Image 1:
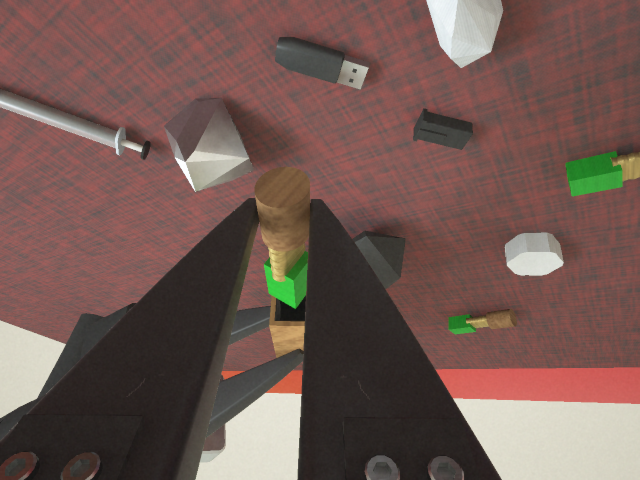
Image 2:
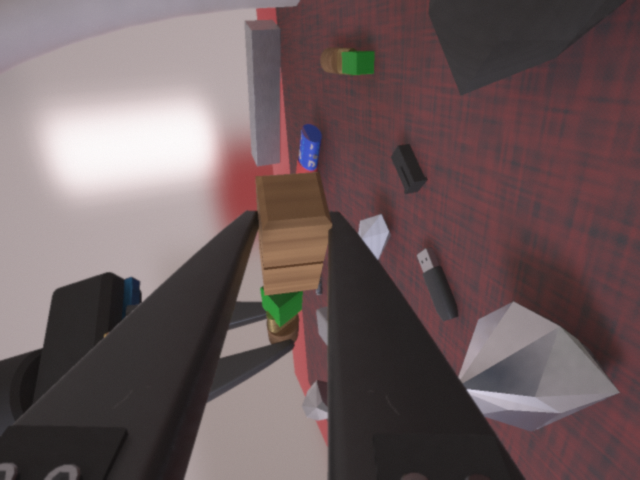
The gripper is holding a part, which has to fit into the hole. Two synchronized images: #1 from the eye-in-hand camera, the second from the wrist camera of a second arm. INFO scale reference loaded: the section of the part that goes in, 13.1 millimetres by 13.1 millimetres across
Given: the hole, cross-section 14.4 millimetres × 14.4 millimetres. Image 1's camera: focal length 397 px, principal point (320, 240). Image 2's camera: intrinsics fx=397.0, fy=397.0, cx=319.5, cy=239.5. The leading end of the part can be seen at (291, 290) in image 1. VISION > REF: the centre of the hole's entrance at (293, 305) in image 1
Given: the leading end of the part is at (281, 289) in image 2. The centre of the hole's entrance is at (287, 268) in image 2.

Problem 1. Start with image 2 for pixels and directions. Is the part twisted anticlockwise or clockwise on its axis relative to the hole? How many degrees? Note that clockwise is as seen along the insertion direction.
31° clockwise
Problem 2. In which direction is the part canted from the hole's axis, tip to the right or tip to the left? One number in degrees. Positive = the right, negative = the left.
-2
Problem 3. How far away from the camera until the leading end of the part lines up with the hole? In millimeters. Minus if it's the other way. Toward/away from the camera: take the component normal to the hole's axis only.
0
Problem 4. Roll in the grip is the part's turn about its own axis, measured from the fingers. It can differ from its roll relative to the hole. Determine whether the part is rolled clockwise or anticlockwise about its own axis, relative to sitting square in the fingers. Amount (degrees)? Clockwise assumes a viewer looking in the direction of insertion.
31° clockwise
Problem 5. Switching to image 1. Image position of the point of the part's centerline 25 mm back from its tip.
(288, 254)
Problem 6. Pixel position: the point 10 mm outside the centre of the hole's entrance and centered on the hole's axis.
(292, 294)
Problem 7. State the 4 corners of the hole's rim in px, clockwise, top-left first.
(278, 290), (309, 291), (308, 320), (275, 319)
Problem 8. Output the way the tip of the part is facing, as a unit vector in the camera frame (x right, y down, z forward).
[-0.01, 0.61, 0.79]
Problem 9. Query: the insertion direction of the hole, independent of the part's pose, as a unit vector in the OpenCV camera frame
[-0.01, 0.58, 0.82]
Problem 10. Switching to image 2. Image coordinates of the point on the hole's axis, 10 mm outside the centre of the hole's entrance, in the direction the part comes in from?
(286, 280)
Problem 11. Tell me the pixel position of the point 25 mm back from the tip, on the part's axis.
(282, 311)
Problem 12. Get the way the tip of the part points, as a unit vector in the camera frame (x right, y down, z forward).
[0.06, -0.53, -0.85]
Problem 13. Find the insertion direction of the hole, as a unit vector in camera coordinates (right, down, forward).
[0.10, -0.53, -0.84]
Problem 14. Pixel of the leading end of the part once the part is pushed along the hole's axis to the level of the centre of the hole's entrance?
(282, 268)
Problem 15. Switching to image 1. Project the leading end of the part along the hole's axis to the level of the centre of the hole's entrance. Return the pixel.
(293, 309)
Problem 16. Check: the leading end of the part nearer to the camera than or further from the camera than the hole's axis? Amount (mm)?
2 mm nearer
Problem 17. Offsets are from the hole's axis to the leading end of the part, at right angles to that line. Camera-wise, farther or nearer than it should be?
Nearer
